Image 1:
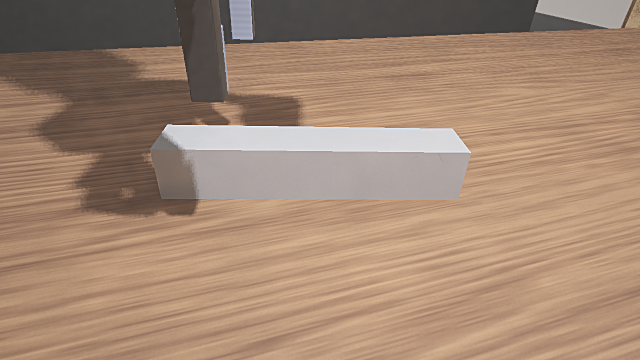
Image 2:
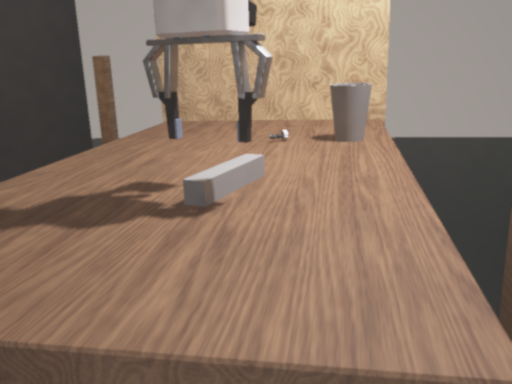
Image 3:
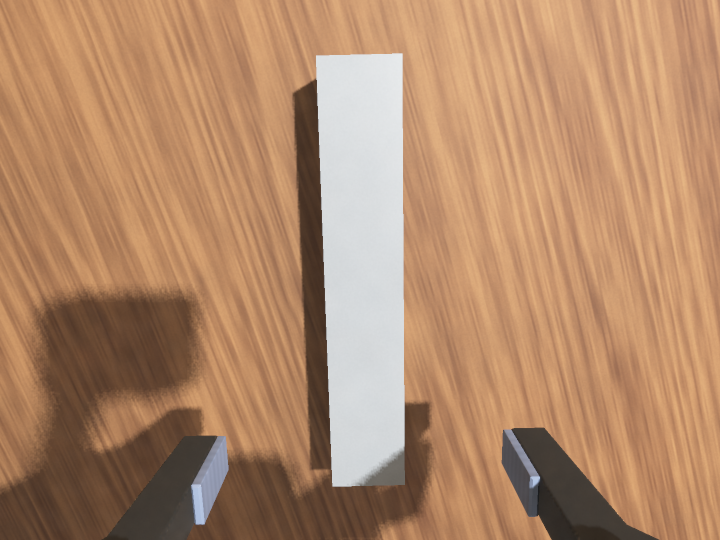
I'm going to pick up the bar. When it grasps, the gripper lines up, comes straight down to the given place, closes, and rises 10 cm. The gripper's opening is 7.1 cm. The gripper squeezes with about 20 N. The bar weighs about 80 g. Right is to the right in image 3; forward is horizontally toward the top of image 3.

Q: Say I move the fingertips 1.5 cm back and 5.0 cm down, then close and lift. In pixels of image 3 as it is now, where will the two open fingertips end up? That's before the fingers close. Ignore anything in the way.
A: (267, 413) and (460, 409)

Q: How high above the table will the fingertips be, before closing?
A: 1.0 cm

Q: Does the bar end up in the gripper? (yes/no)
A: yes

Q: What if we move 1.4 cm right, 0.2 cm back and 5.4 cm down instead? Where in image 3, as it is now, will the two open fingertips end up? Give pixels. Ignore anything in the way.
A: (306, 375) and (496, 370)

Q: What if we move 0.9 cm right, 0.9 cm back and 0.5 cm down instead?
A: (268, 470) and (528, 464)
